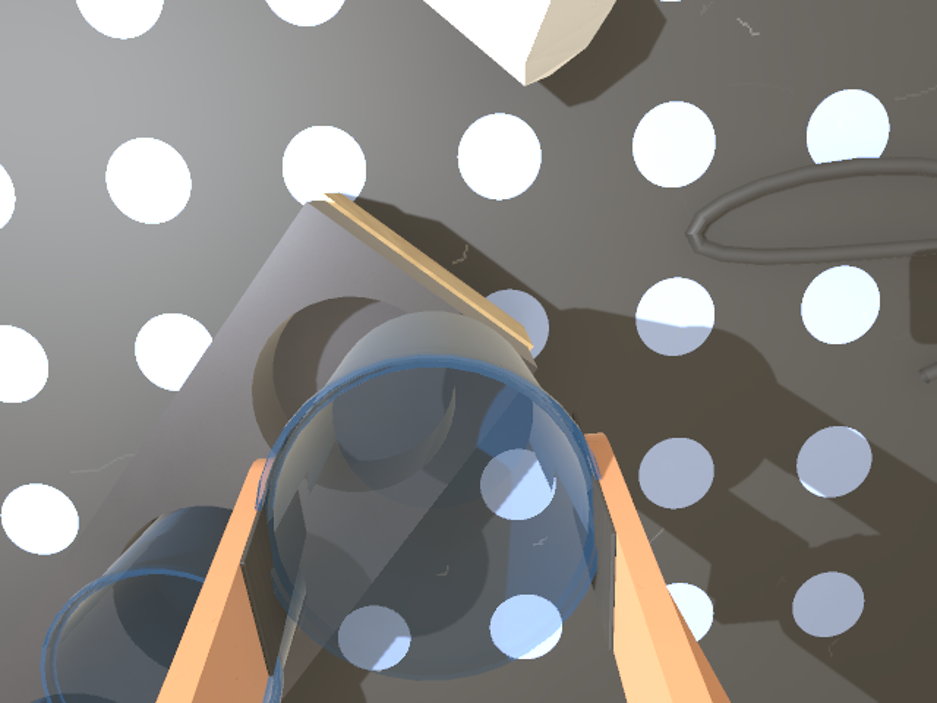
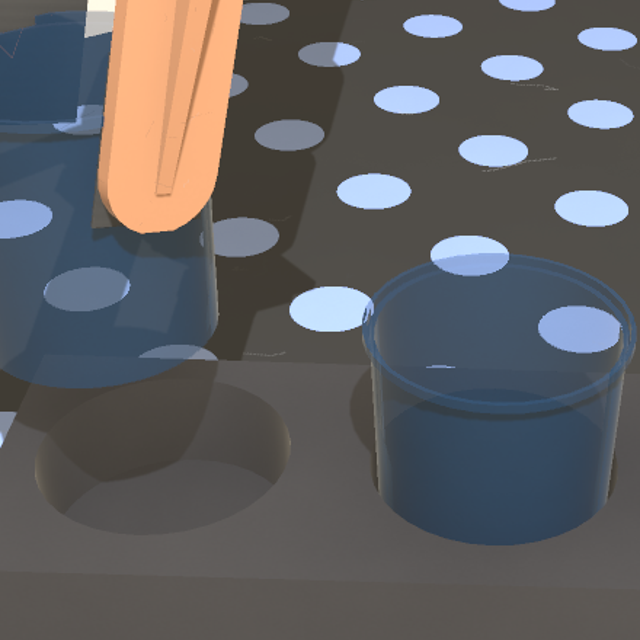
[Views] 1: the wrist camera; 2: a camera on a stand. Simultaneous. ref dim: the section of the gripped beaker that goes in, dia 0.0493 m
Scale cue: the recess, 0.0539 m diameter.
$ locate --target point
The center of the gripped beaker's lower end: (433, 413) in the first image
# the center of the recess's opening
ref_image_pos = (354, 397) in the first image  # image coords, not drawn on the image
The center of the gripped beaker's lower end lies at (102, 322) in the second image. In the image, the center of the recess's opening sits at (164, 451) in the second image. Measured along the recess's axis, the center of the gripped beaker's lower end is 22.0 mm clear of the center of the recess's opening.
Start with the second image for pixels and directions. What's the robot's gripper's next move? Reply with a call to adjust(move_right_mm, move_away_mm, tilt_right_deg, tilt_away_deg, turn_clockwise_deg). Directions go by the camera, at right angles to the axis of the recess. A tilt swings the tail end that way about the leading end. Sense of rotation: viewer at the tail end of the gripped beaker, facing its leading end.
adjust(9.3, -19.6, 0, -1, 0)
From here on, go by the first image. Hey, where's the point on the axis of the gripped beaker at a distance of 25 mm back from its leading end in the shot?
(433, 450)
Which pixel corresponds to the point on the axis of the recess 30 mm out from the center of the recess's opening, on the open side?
(337, 433)
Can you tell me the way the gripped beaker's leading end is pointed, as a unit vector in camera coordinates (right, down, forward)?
[-0.04, -0.22, 0.98]
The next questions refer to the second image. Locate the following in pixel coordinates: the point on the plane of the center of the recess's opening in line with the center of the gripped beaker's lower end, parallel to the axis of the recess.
(114, 404)
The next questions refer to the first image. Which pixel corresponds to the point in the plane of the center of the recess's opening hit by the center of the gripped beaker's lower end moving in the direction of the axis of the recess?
(435, 389)
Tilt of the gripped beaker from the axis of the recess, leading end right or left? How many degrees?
1° left
